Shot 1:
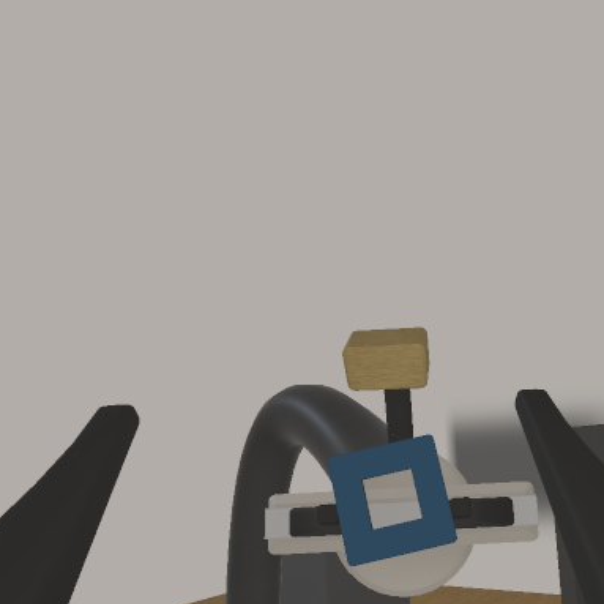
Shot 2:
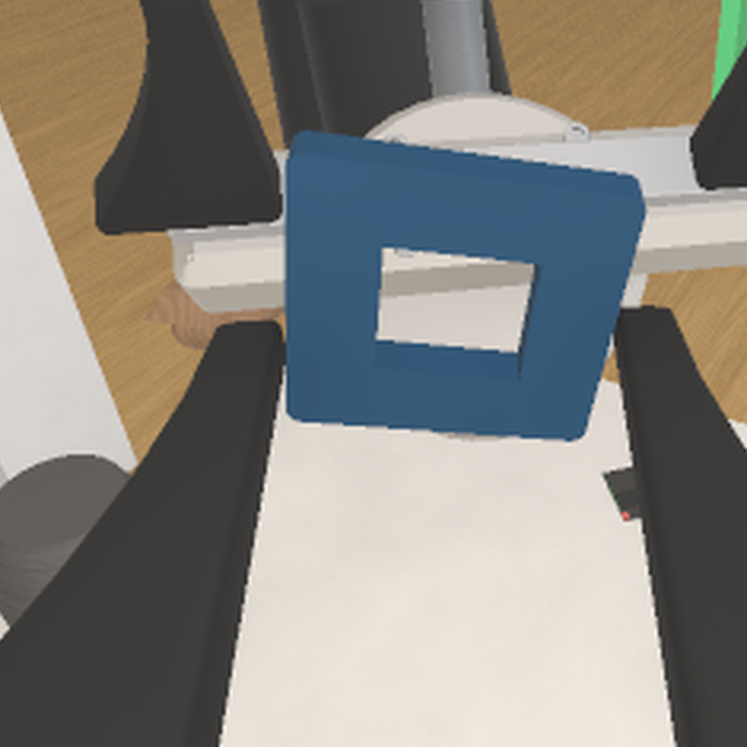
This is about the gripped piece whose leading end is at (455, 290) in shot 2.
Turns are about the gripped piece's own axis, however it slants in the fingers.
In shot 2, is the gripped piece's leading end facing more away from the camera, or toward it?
away

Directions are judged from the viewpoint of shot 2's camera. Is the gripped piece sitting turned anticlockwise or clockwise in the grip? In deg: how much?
clockwise, 10°

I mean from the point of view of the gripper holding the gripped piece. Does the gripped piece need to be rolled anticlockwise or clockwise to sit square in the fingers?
anticlockwise

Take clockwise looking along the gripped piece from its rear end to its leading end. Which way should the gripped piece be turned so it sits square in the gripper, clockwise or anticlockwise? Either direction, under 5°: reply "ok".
anticlockwise
